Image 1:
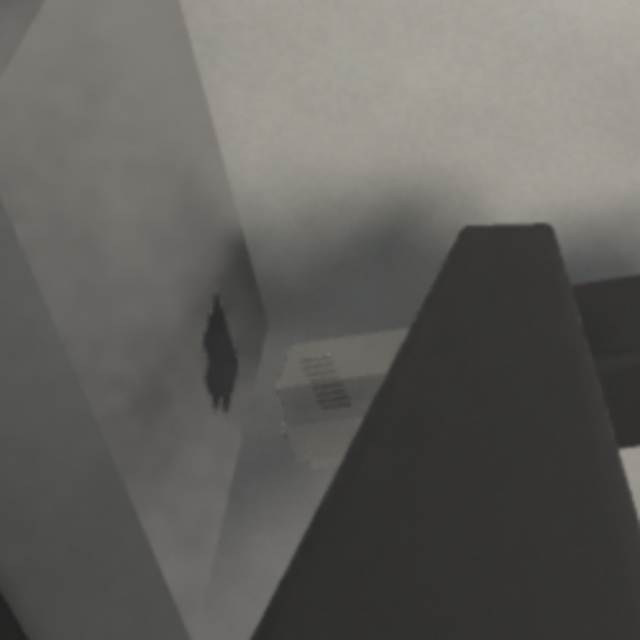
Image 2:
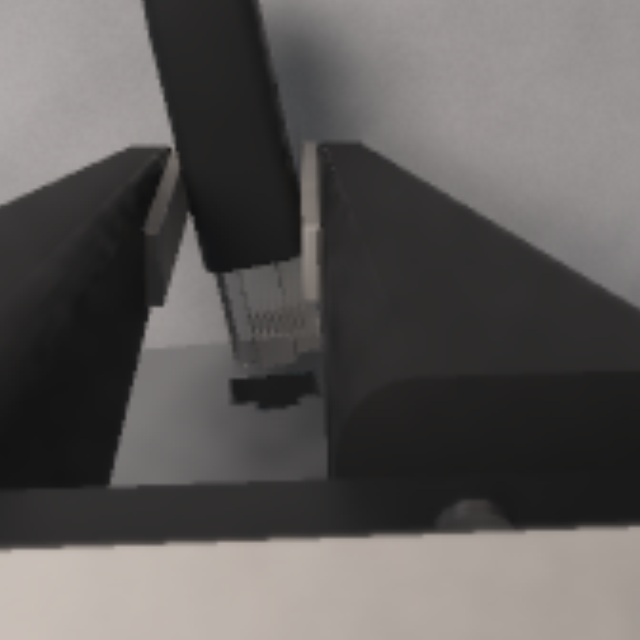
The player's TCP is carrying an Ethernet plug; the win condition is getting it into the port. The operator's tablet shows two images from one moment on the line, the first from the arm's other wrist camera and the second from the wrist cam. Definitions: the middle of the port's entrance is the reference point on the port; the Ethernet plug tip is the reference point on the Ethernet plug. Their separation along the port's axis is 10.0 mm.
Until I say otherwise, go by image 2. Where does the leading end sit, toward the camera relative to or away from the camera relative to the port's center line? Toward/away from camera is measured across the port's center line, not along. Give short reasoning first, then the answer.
Image 2: leading end at [279, 346], port at [274, 387]
Image 1: leading end at [300, 407], port at [221, 353]
Let g be the gap along the axis, d the offset away from image 2's camera, and s the offset to the right in image 2
s ≈ 0.8 mm
In image 2 it looks 5.3 mm out along the axis: 0.88 g + 0.47 d = 5.3
In image 1 it looks 5.8 mm across the axis (down is positive): -0.68 d + 0.74 s = 5.8
Solving: g = 10.1 mm, d = -7.7 mm
So: toward
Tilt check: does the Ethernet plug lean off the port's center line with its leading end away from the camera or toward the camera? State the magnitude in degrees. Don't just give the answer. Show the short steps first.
If it were straight, the Ethernet plug would be seen about 64° from end-on
It's seen about 62° from end-on
Its tail end leans 64 - 62 = 2° toward the camera, so its leading end points away from the camera
So: away, 2°
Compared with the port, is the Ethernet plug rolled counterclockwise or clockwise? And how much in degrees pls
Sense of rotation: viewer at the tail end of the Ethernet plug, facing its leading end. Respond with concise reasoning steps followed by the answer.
Across its leading end, its midline runs from [238, 355] to [321, 338]
Matched to the port, that would run from [238, 358] to [320, 335]
So it's rolled about 8° clockwise
So: clockwise, 8°
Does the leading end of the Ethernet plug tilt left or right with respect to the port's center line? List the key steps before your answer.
Leading end at [279, 346]
30 mm back along its center line: [234, 143]
If it were straight, that would be at [275, 136]
The difference has a component of 41.7 px left
At about 7.63 px/mm, that's 41.7 / 7.63 = 5.5 mm
Its tail end leans asin(5.5 / 30) = 11° that way, so its leading end points right
So: right
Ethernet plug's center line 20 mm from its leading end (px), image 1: [481, 381]
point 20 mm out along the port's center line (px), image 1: [400, 348]
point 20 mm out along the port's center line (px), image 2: [272, 257]
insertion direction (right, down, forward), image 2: [0.01, 0.98, 0.18]
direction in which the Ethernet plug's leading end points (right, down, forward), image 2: [0.18, 0.96, 0.22]
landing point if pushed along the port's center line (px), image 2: [281, 414]
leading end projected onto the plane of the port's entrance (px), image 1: [206, 409]
